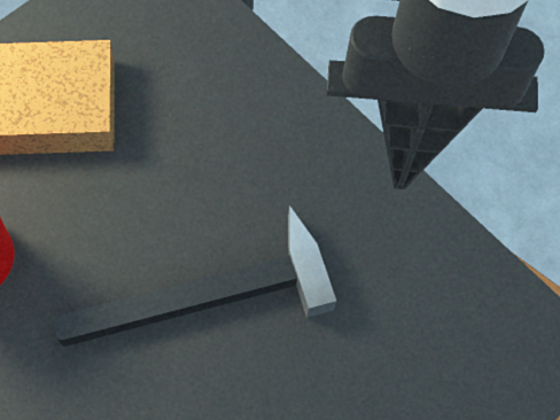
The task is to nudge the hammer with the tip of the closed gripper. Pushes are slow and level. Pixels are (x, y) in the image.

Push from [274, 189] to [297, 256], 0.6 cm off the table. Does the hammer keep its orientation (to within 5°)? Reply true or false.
false
